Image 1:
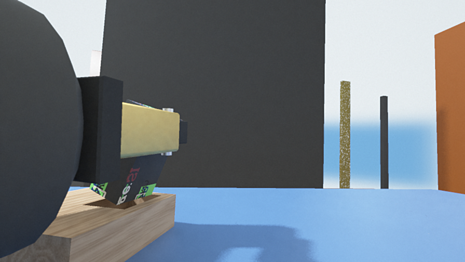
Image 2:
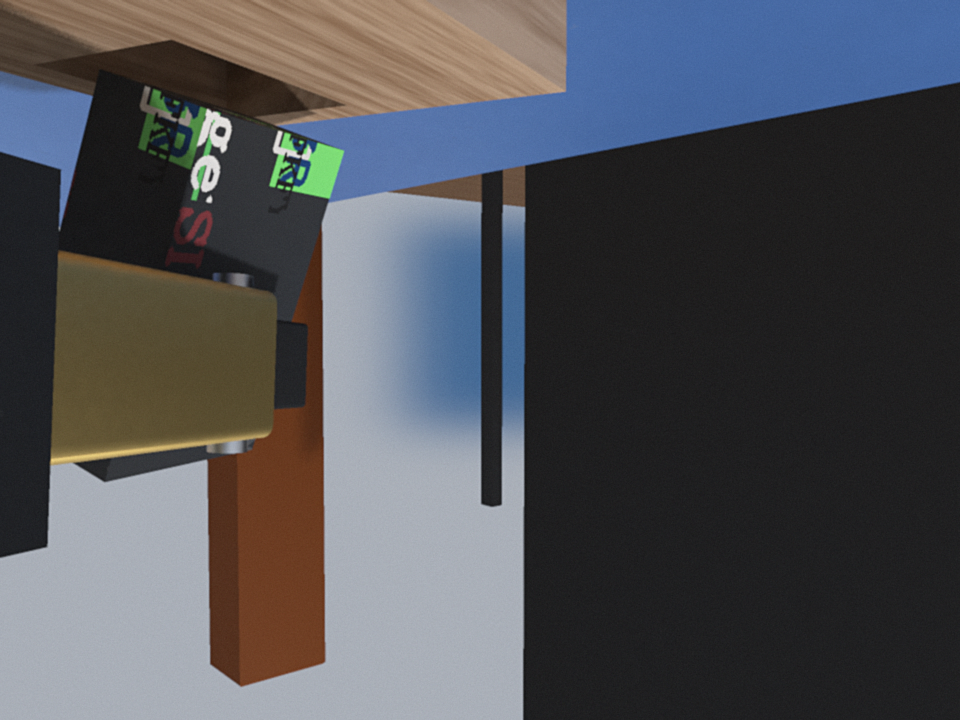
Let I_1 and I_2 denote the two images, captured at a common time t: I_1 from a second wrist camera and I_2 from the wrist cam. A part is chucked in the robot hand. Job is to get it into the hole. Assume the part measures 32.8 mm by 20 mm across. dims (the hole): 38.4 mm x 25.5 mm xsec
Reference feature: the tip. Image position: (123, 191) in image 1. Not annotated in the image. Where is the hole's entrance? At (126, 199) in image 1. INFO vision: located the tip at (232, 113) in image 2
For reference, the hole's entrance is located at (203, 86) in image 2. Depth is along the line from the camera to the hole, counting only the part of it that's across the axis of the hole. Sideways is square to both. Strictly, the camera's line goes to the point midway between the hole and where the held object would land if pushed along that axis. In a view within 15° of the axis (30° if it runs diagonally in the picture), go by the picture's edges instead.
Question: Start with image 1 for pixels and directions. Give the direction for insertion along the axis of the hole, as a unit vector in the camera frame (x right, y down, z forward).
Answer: [-0.04, 1.00, -0.08]

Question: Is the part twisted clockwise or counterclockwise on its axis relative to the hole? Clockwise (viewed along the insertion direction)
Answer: clockwise

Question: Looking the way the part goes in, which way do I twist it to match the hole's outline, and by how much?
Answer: Counterclockwise, 2.3°

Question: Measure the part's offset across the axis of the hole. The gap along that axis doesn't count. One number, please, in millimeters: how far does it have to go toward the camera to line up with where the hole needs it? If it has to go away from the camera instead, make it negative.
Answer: +3.7 mm

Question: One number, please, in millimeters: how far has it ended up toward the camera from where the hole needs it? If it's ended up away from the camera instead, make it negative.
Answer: -3.7 mm

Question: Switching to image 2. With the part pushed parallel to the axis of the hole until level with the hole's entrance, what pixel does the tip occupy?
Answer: (232, 86)

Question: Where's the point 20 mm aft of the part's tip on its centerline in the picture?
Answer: (197, 239)

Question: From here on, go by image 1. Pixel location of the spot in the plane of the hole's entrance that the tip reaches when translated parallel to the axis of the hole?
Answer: (122, 198)

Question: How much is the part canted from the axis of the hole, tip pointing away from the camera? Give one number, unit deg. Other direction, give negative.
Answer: 13.0

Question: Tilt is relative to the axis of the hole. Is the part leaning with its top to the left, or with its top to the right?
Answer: Top to the right

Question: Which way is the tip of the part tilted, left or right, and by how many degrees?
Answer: Left, 16.8 degrees

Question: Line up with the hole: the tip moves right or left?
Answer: right

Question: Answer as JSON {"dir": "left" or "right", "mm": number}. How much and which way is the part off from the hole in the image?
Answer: {"dir": "left", "mm": 2.1}

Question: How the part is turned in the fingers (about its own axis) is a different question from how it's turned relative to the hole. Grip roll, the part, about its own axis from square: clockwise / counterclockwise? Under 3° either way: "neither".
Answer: counterclockwise

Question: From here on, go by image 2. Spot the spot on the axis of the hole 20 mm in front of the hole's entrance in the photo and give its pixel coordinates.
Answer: (205, 220)

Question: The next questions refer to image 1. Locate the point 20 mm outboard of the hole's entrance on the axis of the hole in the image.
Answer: (129, 166)

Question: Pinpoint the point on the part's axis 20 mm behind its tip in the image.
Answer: (135, 162)

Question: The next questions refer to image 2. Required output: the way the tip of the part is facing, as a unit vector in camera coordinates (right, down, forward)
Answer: [0.33, -0.92, -0.20]

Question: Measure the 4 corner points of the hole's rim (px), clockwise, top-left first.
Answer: (33, 64), (171, 39), (347, 105), (226, 120)
